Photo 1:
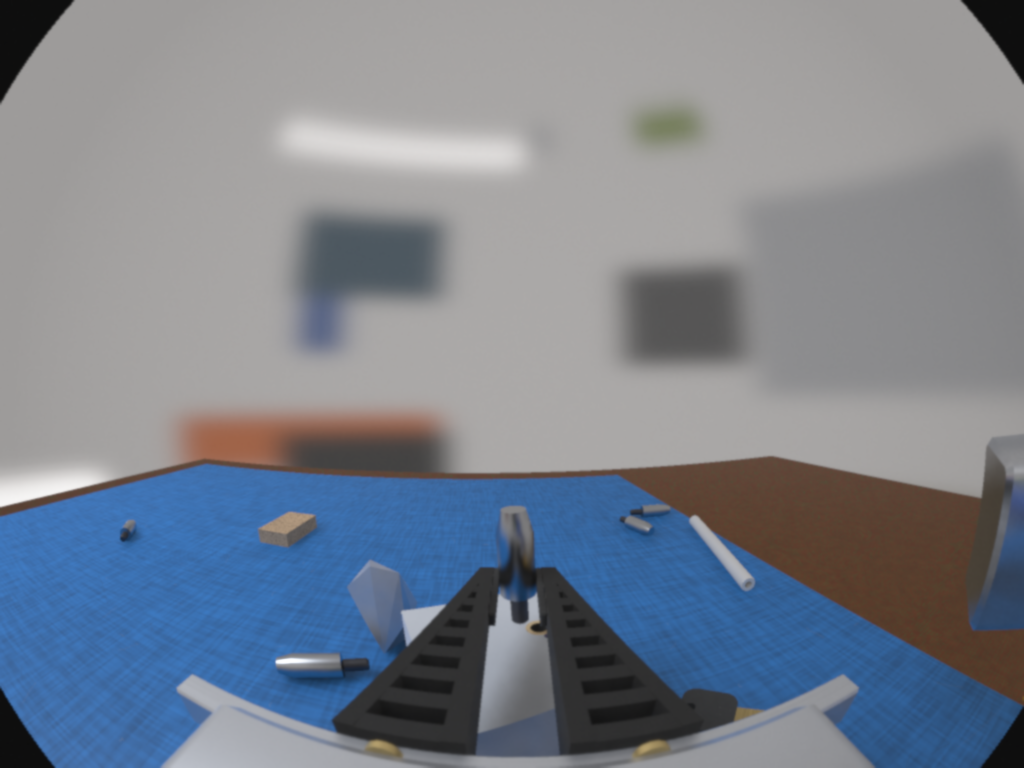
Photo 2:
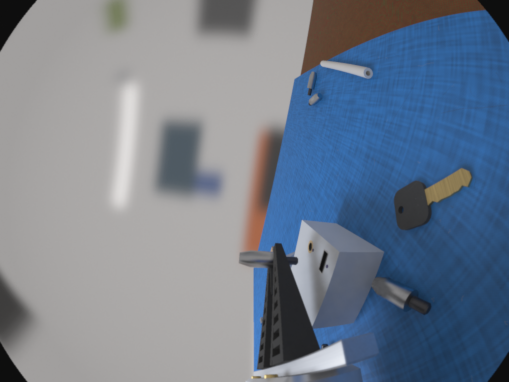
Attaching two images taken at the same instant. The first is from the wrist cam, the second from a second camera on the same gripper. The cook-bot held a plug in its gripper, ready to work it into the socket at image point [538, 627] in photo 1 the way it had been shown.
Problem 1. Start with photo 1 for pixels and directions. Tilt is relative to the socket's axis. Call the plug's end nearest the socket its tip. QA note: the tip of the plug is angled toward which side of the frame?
Right

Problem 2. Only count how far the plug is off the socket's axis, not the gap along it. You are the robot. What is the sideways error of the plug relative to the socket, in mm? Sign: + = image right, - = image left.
-6.0 mm

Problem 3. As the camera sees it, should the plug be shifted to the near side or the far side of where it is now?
the far side

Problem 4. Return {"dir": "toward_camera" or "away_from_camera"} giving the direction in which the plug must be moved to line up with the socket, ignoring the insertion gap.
{"dir": "away_from_camera"}

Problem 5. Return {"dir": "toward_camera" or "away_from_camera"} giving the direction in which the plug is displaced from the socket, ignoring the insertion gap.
{"dir": "toward_camera"}
